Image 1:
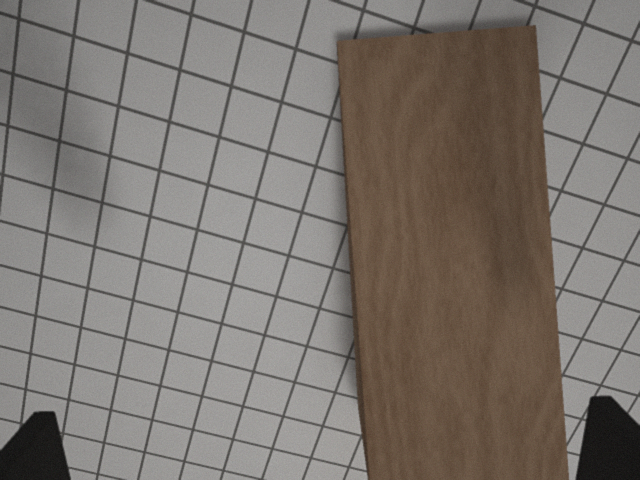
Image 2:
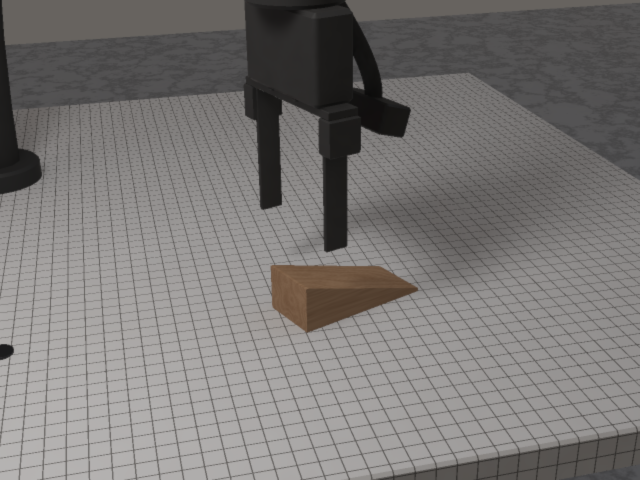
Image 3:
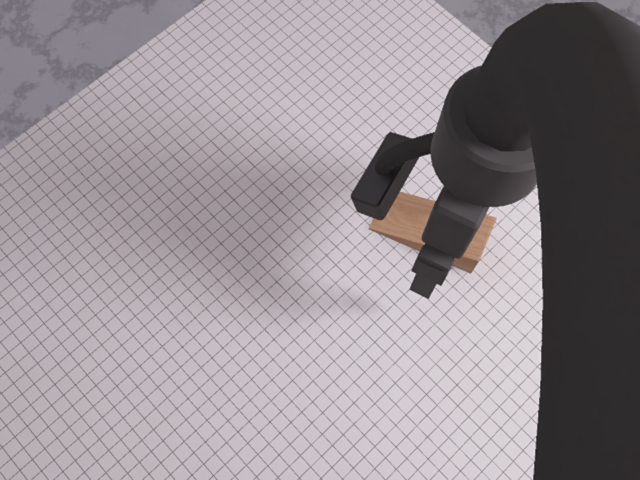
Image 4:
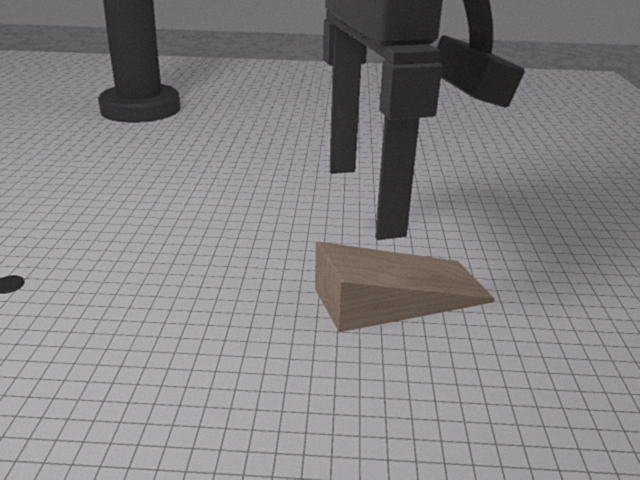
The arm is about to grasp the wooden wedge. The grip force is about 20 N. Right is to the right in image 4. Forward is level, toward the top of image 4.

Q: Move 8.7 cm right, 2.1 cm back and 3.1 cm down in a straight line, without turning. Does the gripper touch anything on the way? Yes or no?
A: No
